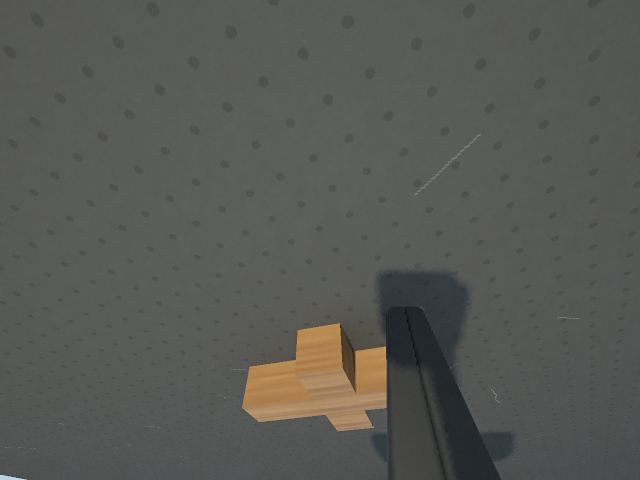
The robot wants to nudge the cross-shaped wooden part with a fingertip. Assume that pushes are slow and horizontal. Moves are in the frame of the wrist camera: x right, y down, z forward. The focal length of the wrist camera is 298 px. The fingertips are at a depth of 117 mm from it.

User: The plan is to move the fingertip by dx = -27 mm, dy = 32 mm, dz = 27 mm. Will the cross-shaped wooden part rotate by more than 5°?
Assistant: Yes

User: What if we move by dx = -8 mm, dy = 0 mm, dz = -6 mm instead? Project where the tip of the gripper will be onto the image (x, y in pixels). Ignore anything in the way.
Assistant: (387, 311)
